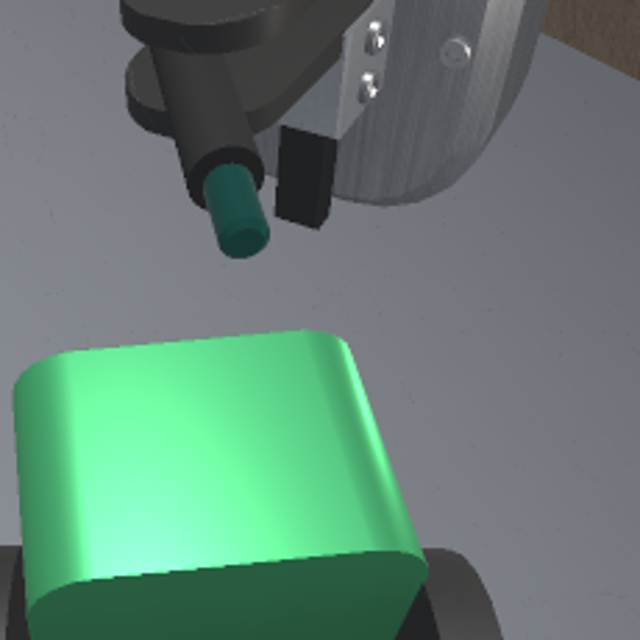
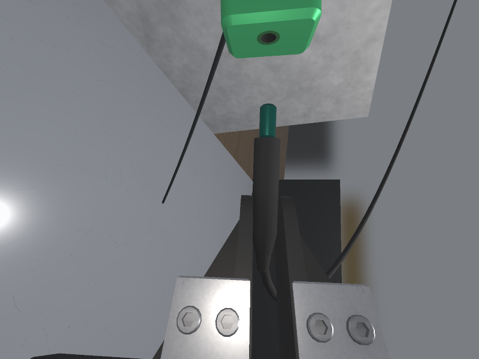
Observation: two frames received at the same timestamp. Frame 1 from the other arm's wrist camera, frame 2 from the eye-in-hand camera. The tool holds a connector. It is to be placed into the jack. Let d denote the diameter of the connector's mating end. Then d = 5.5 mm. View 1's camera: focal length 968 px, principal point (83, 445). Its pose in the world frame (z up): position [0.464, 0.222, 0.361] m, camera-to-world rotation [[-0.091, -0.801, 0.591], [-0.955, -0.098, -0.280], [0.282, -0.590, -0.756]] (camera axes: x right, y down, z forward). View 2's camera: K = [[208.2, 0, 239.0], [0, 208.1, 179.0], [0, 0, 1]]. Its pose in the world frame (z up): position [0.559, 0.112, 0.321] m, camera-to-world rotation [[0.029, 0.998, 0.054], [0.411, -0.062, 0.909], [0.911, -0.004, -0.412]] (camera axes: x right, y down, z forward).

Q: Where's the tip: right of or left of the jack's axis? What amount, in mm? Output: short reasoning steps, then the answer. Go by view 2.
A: Tip at (268, 105), jack at (268, 38)
Gap along the axis ≈ 27.0 mm
Pushed straight in, it lands at (267, 19)
Its miss has a component of 0.5 px left
Scale that way ≈ 2.94 px/mm
Offset = 0.5 / 2.94 = 0.2 mm
Answer: 0.2 mm left
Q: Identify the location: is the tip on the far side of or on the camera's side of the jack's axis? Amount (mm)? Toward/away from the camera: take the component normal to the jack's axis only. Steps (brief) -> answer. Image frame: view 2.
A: View 2: tip at (268, 105), jack at (268, 38)
View 1: tip at (245, 243), jack at (196, 458)
Let g be the gap along the axis, d the offset away from view 2's camera, and s the offset to the right in view 2
s ≈ -0.2 mm
In view 2 it looks 18.4 mm out along the axis: 0.86 g + 0.51 d = 18.4
In view 1 it looks 9.5 mm across the axis (right is positive): -0.98 d + 0.21 s = 9.5
Solving: g = 27.2 mm, d = -9.7 mm
Answer: 9.7 mm to the camera's side
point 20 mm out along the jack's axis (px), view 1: (162, 295)
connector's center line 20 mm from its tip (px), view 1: (211, 134)
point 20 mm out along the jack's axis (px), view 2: (268, 93)
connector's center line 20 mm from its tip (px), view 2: (266, 165)
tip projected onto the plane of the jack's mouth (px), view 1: (307, 451)
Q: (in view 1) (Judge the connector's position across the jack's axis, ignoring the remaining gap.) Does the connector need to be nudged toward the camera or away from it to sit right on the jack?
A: Toward it
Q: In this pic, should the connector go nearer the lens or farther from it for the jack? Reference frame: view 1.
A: Nearer
